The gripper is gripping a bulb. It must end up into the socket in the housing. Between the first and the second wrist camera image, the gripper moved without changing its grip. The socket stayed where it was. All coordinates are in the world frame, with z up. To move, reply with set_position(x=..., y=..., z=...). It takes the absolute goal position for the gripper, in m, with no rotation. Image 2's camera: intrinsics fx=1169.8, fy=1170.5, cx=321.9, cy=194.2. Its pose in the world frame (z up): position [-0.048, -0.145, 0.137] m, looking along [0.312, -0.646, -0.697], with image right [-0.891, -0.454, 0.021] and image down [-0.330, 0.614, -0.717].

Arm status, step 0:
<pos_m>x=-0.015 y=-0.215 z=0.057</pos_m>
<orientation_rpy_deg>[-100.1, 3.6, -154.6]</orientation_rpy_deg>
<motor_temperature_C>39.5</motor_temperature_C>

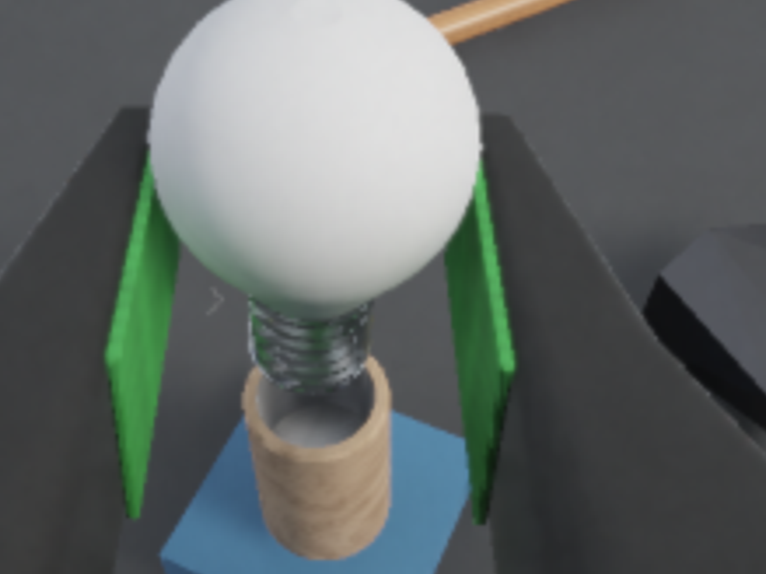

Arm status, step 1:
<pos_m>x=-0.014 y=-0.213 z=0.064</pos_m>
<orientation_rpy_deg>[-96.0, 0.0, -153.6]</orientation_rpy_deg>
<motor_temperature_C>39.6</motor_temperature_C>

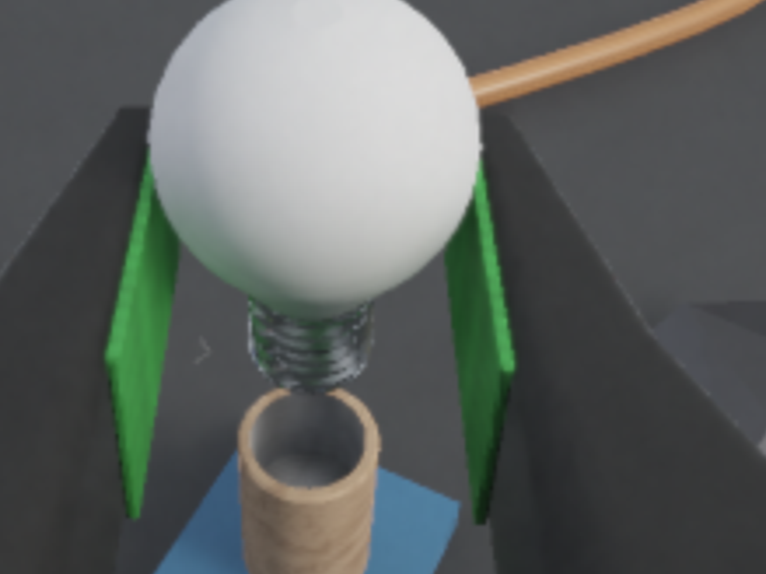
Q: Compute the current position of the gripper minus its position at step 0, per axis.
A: x=0.001 y=0.002 z=0.007
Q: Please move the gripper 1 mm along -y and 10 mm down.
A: set_position(x=-0.014, y=-0.214, z=0.054)
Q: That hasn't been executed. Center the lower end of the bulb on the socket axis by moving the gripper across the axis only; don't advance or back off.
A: set_position(x=-0.013, y=-0.215, z=0.064)
